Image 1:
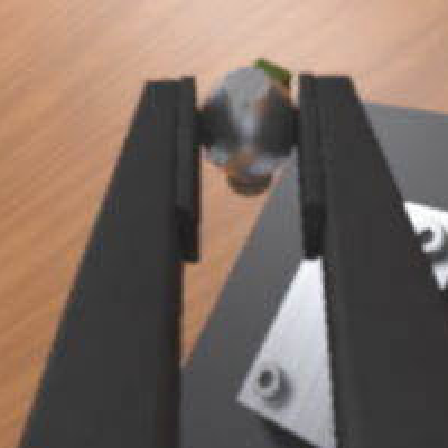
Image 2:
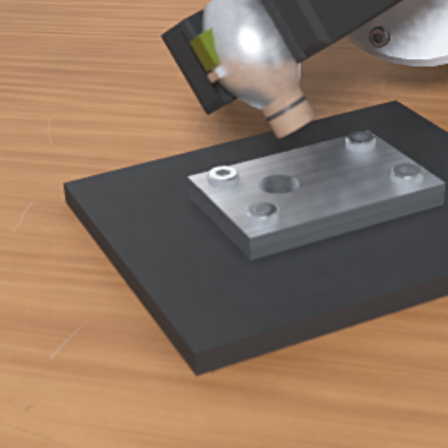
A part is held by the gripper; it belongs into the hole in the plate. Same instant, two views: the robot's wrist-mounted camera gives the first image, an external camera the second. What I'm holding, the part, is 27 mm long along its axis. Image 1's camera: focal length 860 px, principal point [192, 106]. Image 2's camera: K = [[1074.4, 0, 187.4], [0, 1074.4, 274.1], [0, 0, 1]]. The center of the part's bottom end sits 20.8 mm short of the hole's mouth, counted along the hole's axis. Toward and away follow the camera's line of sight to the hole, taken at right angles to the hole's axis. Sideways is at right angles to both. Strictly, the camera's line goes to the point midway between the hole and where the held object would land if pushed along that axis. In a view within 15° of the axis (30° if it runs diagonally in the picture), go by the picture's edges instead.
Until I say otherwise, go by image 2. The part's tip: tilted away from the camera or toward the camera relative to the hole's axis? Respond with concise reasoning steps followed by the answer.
If it were straight, the part would be seen about 65° from end-on
It's seen about 85° from end-on
Its back end leans 85 - 65 = 20° away from the camera, so its tip points toward the camera
Final answer: toward
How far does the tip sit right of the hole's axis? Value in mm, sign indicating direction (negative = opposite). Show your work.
Tip at [296, 127], hole at [278, 184]
Gap along the axis ≈ 20.8 mm
Pushed straight in, it lands at [297, 228]
Its miss has a component of 18.1 px right
Scale that way ≈ 5.11 px/mm
Offset = 18.1 / 5.11 = 3.5 mm
Final answer: 3.5
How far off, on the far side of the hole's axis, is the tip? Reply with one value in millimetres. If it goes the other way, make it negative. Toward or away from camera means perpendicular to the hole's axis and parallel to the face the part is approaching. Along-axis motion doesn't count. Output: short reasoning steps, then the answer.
Image 2: tip at [296, 127], hole at [278, 184]
Image 1: tip at [249, 178], hole at [376, 278]
Let g be the gap along the axis, d the offset away from image 2's camera, and s the offset to the right in image 2
s ≈ 3.5 mm
In image 2 it looks 10.0 mm out along the axis: 0.88 g + 0.47 d = 10.0
In image 1 it looks 27.1 mm out along the axis: 0.6 g - 0.78 d + 0.17 s = 27.1
Solving: g = 20.9 mm, d = -17.9 mm
Final answer: -17.9
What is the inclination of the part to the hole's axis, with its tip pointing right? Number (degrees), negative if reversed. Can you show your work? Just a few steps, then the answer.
Tip at [296, 127]
20 mm back along its center line: [240, 29]
If it were straight, that would be at [296, 19]
The difference has a component of 56.7 px left
At about 5.81 px/mm, that's 56.7 / 5.81 = 9.8 mm
Its back end leans asin(9.8 / 20) = 29° that way, so its tip points right
Final answer: 29
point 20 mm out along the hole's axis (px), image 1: [313, 230]
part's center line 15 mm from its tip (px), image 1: [248, 128]
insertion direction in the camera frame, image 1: [0.62, 0.51, 0.60]
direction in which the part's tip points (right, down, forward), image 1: [0.07, 0.60, 0.79]
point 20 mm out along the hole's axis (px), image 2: [277, 92]
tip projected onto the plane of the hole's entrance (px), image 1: [314, 228]
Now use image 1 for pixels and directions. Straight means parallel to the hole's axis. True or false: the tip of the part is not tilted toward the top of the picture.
True
